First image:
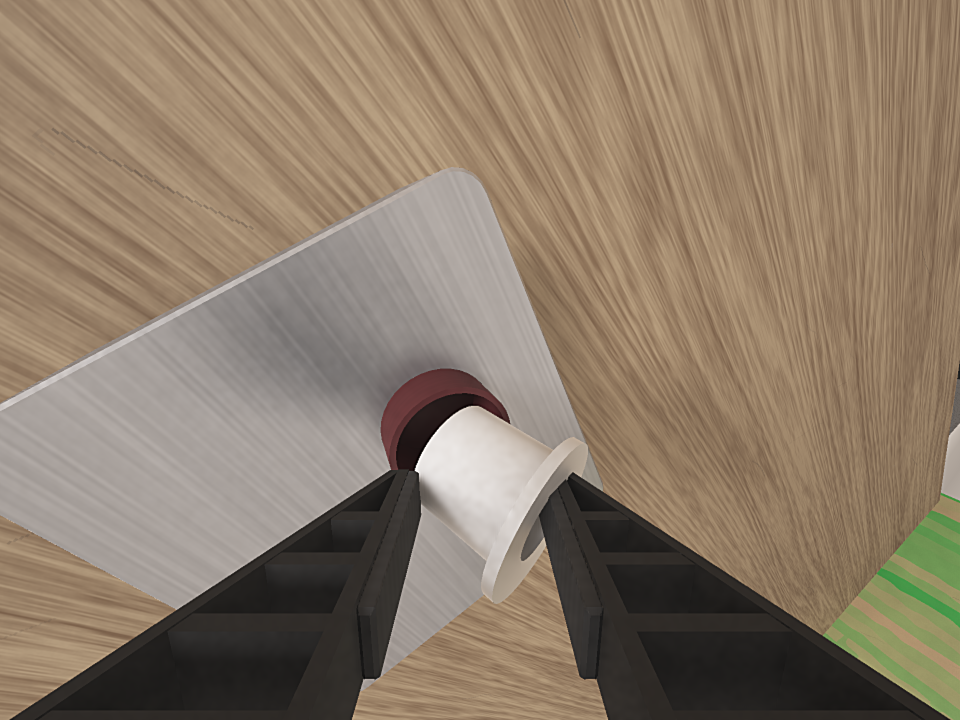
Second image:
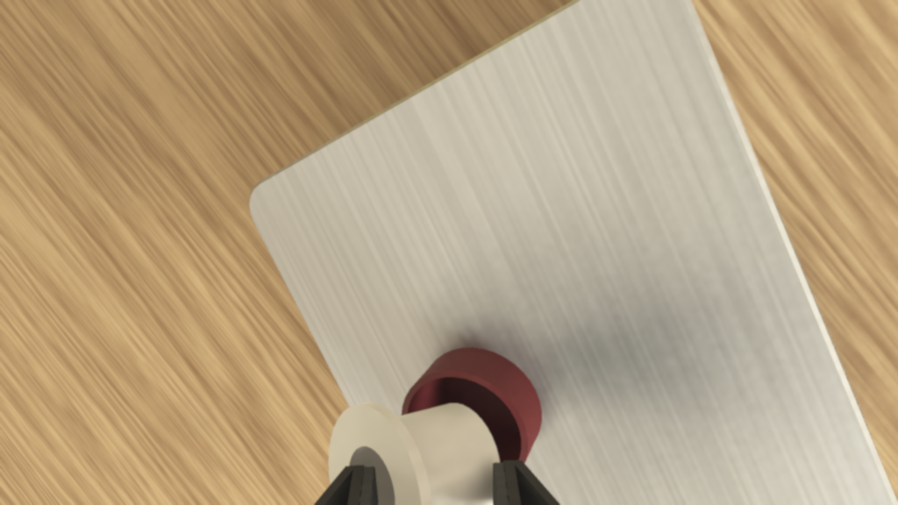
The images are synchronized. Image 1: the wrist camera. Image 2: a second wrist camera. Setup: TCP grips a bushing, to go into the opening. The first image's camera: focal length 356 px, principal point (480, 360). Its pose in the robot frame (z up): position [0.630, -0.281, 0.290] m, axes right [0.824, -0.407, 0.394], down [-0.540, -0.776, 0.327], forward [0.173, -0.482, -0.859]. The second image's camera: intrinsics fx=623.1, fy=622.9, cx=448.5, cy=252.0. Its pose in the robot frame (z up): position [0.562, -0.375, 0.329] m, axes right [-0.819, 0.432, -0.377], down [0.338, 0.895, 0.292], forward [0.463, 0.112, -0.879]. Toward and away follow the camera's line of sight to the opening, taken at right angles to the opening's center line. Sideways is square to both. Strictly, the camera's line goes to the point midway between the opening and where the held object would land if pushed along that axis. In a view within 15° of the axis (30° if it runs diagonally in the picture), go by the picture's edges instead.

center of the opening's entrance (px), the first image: (454, 446)
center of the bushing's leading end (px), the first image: (453, 454)
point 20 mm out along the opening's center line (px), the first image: (495, 512)
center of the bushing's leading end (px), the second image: (461, 458)
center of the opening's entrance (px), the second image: (462, 432)
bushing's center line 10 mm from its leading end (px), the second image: (420, 472)
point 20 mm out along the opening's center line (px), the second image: (420, 496)
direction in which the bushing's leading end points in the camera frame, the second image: [0.76, -0.04, 0.65]
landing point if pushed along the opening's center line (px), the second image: (471, 442)
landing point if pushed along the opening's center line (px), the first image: (445, 440)
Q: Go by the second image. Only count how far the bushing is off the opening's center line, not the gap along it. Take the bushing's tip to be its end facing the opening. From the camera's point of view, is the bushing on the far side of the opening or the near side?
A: The far side
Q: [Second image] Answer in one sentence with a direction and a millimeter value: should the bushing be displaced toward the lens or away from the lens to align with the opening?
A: It should be displaced 1 mm toward the lens.
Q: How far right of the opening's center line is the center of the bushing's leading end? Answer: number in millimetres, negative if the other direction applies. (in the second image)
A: 3
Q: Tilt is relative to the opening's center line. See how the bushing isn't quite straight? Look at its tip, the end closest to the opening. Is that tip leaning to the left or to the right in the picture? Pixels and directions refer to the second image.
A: Right
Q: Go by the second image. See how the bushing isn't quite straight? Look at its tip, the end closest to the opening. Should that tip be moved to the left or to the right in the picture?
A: Left
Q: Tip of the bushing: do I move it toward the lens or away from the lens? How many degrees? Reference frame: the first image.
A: Away from the lens, 22°
